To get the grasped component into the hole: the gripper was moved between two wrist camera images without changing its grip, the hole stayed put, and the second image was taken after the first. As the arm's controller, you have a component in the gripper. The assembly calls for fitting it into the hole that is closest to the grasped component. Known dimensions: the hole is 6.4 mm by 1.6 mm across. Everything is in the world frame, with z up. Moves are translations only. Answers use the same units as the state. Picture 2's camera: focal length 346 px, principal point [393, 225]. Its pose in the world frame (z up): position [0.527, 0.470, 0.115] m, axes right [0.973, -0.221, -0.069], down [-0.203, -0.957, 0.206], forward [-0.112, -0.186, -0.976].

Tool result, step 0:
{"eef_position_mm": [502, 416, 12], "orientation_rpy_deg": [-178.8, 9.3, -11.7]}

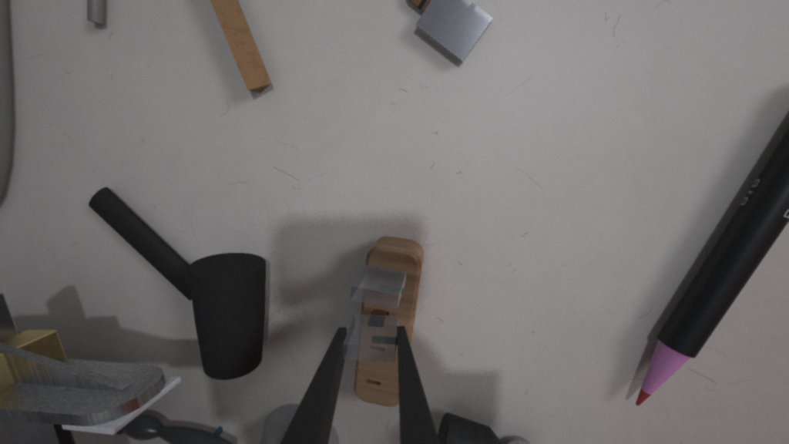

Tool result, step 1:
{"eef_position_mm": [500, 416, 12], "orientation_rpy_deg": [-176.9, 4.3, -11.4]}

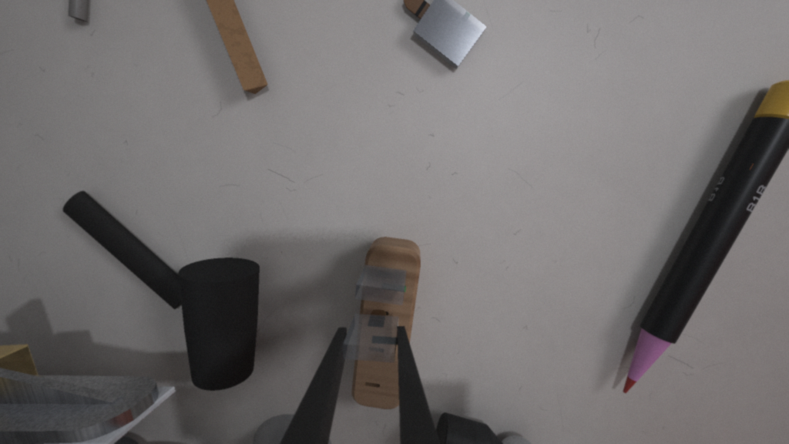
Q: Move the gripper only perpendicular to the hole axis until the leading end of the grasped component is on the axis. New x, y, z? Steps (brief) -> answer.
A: Now at [500, 416, 12]
Move by [0, -2, 0]
x: 500 + 0 = 500
y: 416 - 2 = 414
z: 12 + 0 = 12
Answer: [500, 414, 12]

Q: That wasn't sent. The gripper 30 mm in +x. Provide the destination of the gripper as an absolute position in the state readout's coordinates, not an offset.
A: [530, 416, 12]
